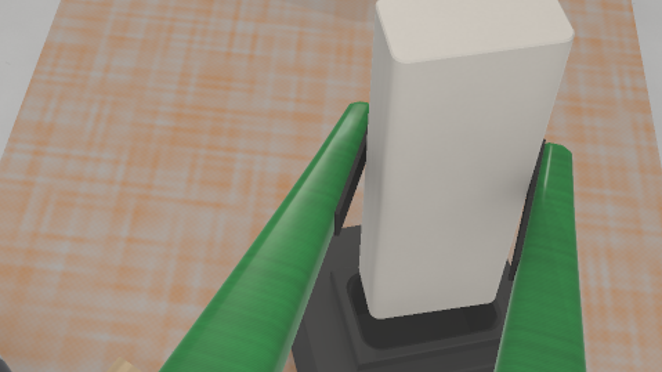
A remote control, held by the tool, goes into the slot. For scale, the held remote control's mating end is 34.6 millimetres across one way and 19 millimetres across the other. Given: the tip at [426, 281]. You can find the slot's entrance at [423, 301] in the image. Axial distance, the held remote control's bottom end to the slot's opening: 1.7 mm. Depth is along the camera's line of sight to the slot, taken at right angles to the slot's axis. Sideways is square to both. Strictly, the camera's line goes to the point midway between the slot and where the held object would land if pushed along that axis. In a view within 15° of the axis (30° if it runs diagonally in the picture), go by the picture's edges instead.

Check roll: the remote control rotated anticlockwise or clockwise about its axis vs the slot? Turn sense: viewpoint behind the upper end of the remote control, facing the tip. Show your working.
Across its tip, its midline runs from [363, 290] to [487, 273]
Matched to the slot, that would run from [364, 294] to [486, 269]
So it's rolled about 4° clockwise
=> clockwise
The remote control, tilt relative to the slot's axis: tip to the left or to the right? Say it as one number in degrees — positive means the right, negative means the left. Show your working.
Tip at [426, 281]
50 mm back along its center line: [446, 165]
If it were straight, that would be at [464, 171]
The difference has a component of 19.2 px to the left
At about 4.46 px/mm, that's 19.2 / 4.46 = 4.3 mm
Its upper end leans asin(4.3 / 50) = 5° that way, so its tip points to the right
=> 5
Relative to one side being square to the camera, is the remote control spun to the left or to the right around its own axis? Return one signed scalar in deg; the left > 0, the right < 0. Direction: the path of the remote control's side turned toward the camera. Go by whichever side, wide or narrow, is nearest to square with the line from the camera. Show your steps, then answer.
Across its tip, its midline runs from [363, 290] to [487, 273]
Square to the camera, that would run from [363, 270] to [490, 294]
So it's rolled about 23° to the right
=> -23
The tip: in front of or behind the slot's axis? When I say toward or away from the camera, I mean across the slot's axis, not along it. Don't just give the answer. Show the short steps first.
Tip at [426, 281], slot at [423, 301]
Gap along the axis ≈ 1.7 mm
Pushed straight in, it lands at [424, 285]
Its miss has a component of 15.4 px away from the viewer
Scale that way ≈ 3.12 px/mm
Offset = 15.4 / 3.12 = 4.9 mm
=> behind
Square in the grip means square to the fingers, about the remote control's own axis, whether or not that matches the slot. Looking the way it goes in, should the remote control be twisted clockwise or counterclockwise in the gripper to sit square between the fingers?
It should be twisted clockwise in the gripper.
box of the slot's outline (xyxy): [346, 256, 503, 349]
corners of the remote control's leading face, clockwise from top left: [356, 262], [478, 244], [498, 302], [371, 321]
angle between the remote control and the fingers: 90 degrees
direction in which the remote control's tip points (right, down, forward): [0.05, 0.61, 0.79]
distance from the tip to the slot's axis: 5.1 mm
